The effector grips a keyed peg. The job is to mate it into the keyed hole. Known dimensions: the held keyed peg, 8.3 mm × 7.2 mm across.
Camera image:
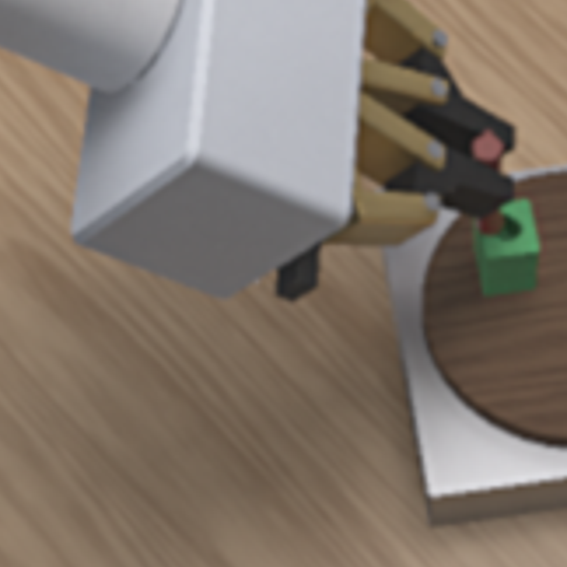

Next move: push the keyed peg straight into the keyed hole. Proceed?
Not yet. Swing the keyed peg's upper end 5° further from the camera, pivoting on its tip. Turn it 12° anticlockwise, as seen from its upper end. Shift the keyed peg 4.7 mm to the right. Then push it straight in.

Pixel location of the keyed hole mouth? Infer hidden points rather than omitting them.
[507, 228]

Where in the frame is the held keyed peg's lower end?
[489, 224]

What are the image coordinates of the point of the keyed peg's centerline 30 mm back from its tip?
[488, 165]

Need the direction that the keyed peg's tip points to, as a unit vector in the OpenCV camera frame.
[0.00, 0.47, 0.88]

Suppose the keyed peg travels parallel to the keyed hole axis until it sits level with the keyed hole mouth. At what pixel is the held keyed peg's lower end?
[489, 228]
